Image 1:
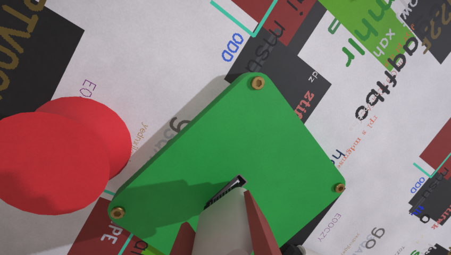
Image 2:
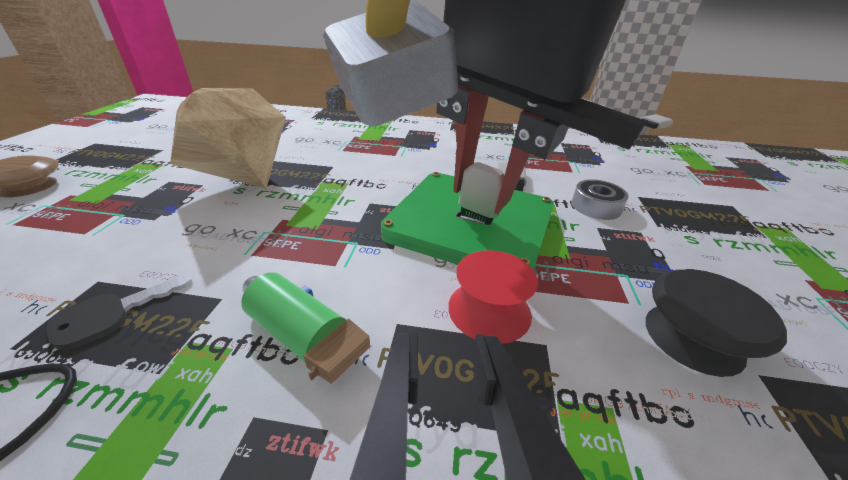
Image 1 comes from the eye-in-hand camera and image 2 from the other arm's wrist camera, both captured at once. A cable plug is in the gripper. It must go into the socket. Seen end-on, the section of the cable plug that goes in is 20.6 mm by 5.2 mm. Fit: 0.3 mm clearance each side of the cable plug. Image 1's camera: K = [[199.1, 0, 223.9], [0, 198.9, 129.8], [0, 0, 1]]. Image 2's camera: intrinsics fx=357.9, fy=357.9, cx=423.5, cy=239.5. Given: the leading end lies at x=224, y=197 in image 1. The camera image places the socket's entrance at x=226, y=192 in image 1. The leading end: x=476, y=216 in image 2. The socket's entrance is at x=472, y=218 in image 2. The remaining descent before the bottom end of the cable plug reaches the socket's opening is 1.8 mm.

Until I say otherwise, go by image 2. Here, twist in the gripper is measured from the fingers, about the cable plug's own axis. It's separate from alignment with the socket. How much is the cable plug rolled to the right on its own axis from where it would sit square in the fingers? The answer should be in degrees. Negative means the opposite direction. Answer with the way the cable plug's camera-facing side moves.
9.2
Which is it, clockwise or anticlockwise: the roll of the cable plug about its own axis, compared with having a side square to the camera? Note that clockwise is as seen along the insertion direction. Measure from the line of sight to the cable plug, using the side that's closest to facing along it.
Clockwise
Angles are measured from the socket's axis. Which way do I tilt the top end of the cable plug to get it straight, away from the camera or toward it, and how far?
Away from the camera, 11.1 degrees
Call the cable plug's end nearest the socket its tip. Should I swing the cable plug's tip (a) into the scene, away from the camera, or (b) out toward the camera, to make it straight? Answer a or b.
b
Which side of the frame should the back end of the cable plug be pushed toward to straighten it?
Left
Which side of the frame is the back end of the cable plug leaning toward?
Right
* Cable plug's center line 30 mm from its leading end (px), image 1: x=223, y=247
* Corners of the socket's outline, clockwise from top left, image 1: x=206, y=203, x=239, y=174, x=246, y=181, x=214, y=210
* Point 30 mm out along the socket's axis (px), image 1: x=244, y=242
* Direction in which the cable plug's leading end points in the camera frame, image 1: [0.00, -0.22, 0.97]
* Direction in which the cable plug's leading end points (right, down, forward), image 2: [-0.06, 0.67, 0.74]
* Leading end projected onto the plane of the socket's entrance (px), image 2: x=476, y=219
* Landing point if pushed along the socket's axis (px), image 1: x=223, y=195
